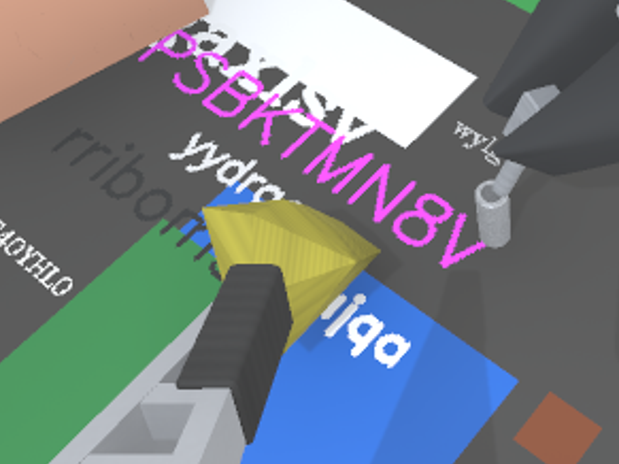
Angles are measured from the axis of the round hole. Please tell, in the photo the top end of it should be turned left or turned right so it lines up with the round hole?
left

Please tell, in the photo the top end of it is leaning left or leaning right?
right

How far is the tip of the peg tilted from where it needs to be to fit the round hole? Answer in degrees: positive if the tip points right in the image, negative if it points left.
-22°

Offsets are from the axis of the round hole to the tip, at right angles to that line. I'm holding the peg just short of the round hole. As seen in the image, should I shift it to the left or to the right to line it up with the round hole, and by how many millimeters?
To the left, 2.3 mm

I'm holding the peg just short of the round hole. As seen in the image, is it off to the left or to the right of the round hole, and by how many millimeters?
To the right, 2.3 mm

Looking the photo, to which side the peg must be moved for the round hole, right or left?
Left
